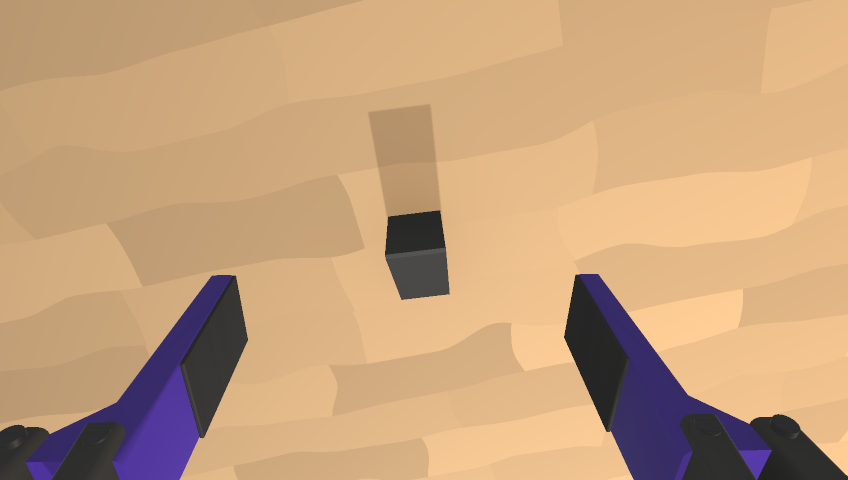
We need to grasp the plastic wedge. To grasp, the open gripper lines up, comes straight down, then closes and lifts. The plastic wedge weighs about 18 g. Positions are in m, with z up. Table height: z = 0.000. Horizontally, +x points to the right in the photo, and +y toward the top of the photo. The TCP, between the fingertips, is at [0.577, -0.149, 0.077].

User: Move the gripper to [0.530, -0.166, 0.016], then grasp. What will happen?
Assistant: A finger hits the plastic wedge on the way in.

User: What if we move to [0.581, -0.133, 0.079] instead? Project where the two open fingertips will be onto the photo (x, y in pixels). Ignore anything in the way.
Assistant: [247, 266] and [594, 265]

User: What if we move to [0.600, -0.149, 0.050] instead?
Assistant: [330, 262] and [610, 262]

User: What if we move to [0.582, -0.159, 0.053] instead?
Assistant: [281, 292] and [560, 291]

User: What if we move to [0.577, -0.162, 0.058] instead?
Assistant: [264, 306] and [548, 304]
